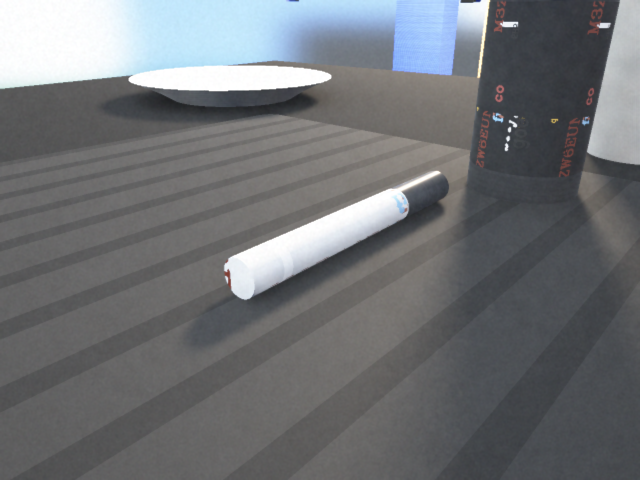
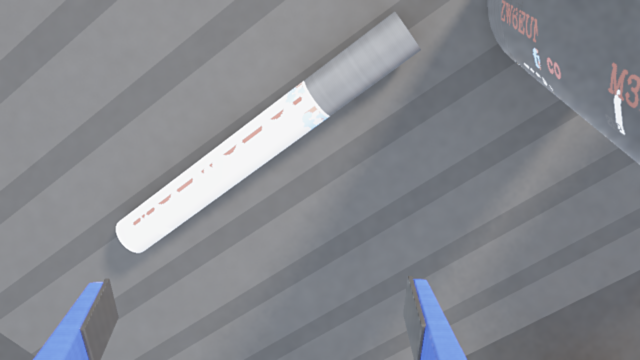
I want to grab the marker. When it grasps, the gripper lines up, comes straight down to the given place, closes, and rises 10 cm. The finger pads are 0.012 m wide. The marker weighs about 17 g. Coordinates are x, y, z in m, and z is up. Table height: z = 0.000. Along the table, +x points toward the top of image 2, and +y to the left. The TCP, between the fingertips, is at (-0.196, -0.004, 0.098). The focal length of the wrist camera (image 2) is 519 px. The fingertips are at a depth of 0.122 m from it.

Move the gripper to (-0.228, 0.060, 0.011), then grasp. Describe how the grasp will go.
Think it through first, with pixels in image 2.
Open fingertips: (38, 214) and (207, 213)
Their height above the table: 0.011 m
Way in: a finger hits the marker at (206, 203).
Answer: A finger hits the marker on the way in.

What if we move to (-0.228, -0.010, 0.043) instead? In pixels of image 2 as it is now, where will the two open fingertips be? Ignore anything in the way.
(198, 259) and (389, 258)

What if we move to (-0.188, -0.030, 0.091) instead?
(225, 252) and (507, 250)

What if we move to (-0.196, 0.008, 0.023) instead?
(146, 154) and (337, 154)
